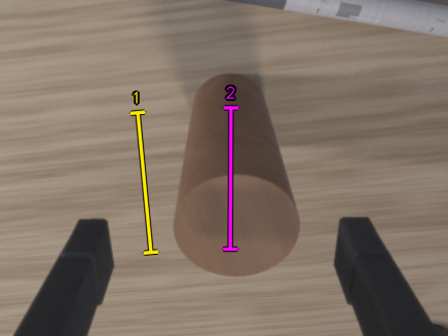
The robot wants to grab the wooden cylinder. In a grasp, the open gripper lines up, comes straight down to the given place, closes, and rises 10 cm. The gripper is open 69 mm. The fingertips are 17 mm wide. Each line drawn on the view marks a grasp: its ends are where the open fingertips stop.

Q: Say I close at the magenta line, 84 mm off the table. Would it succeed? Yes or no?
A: Yes
